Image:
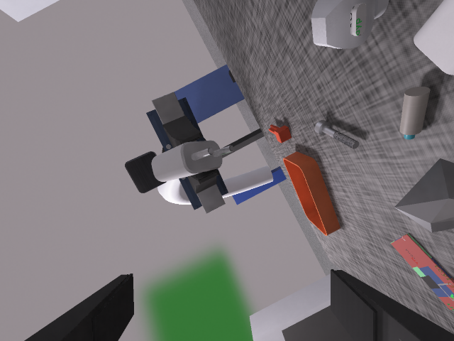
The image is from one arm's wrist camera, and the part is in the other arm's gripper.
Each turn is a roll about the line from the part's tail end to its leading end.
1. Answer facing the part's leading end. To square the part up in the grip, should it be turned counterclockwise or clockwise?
counterclockwise

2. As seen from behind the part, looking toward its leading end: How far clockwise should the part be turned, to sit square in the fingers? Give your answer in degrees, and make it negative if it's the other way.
15

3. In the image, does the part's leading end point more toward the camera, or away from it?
toward

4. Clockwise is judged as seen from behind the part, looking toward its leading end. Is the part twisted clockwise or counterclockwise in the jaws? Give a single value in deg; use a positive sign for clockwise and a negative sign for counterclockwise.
-15
